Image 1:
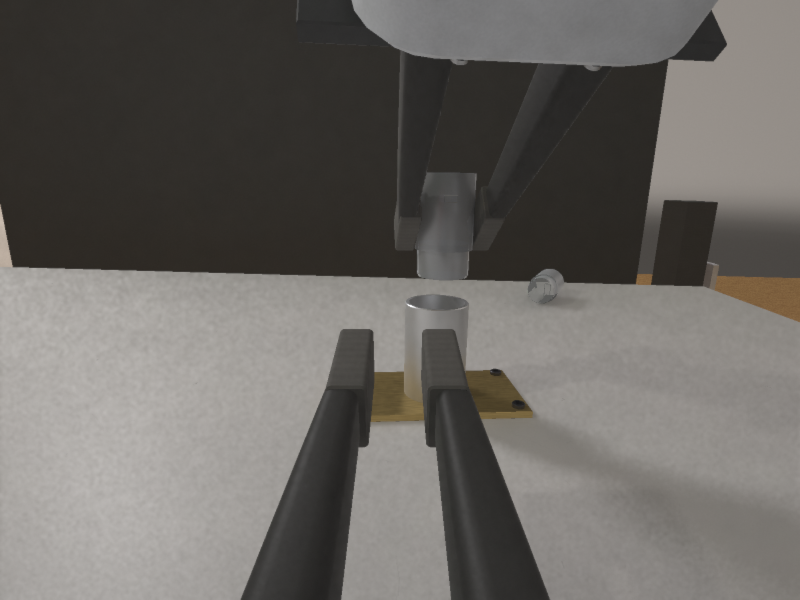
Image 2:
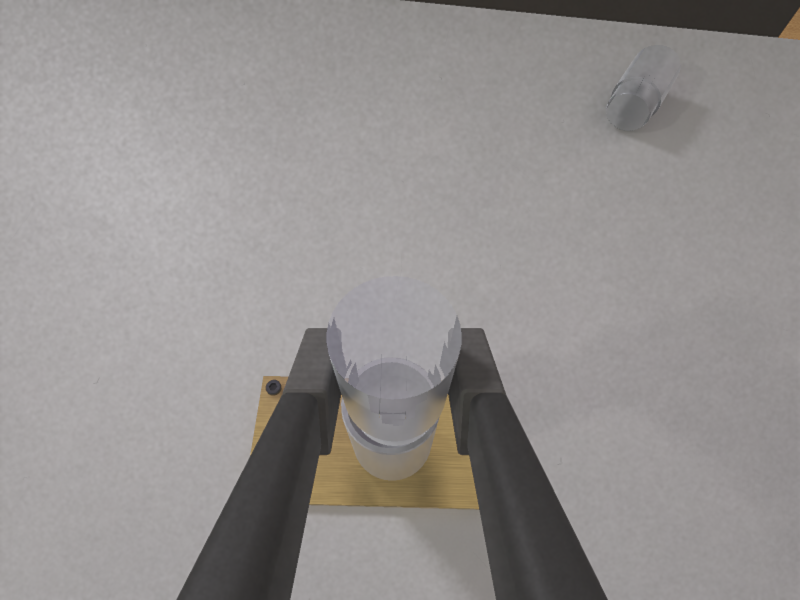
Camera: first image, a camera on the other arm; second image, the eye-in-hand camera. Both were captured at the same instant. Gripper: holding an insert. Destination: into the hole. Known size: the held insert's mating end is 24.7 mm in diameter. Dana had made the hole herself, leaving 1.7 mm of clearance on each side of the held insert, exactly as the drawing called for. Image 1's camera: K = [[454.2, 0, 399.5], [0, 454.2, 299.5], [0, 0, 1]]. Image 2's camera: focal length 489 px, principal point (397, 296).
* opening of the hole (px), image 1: (437, 301)
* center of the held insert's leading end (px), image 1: (442, 275)
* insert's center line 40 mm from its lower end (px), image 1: (445, 191)
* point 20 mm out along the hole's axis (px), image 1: (438, 262)
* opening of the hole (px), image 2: (391, 403)
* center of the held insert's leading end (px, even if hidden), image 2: (395, 403)
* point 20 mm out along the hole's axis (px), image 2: (390, 382)
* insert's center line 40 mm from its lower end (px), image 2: (394, 349)
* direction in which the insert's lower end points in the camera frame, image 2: [0.00, 0.49, 0.87]
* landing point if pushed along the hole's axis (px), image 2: (395, 417)
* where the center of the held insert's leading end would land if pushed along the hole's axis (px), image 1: (441, 304)
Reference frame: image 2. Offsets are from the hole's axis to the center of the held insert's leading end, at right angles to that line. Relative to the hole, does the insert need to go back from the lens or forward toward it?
Back from the lens, 4.5 mm.
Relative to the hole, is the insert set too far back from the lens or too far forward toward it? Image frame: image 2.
Too far forward toward the lens, 4.5 mm.
